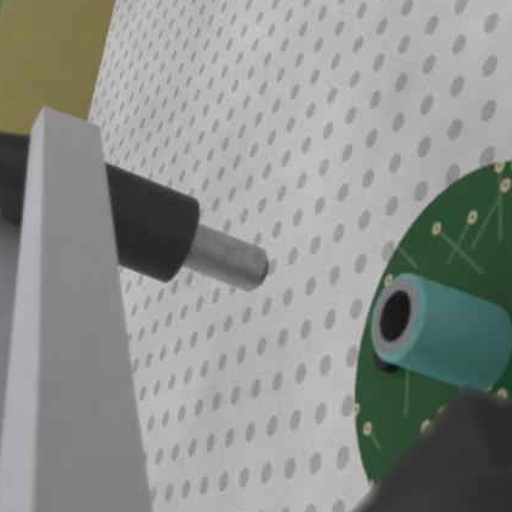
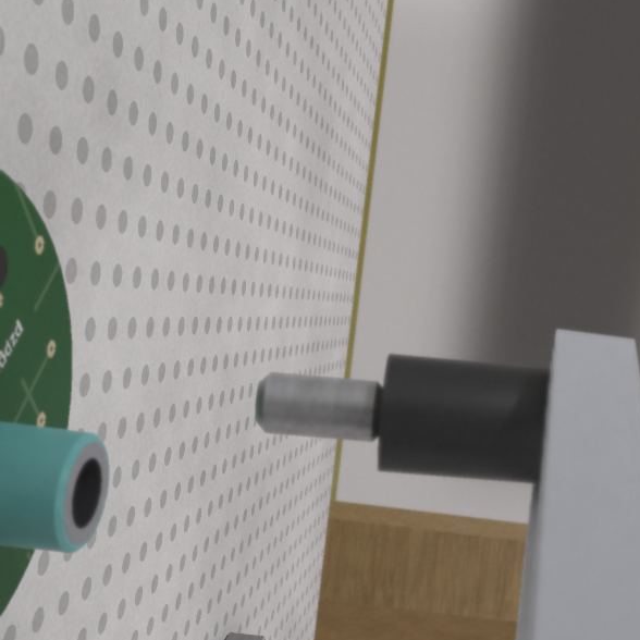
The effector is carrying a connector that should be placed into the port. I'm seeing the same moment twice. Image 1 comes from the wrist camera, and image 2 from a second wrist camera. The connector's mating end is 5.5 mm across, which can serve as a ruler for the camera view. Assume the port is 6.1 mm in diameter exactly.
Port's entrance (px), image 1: (395, 316)
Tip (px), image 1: (261, 272)
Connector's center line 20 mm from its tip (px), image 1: (110, 212)
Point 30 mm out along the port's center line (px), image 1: (159, 232)
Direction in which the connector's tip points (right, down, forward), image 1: [0.91, 0.38, 0.16]
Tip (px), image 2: (259, 401)
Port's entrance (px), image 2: (86, 493)
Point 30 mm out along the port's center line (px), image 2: (436, 534)
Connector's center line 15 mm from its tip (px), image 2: (428, 416)
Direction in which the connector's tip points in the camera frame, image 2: [-0.99, -0.09, -0.11]
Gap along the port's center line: 12.8 mm
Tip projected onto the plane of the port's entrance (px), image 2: (113, 383)
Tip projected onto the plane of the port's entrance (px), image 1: (353, 304)

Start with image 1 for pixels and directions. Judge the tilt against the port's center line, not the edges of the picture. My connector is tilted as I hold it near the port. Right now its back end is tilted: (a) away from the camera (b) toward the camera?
a

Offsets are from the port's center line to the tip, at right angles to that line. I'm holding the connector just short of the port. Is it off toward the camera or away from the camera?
It's off away from the camera.

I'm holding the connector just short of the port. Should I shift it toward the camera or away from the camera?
I should shift it toward the camera.

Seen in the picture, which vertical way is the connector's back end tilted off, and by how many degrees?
Up, 2°

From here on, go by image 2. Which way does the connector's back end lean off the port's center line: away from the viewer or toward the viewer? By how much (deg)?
Away, 3 degrees

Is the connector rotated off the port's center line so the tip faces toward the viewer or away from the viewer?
Toward
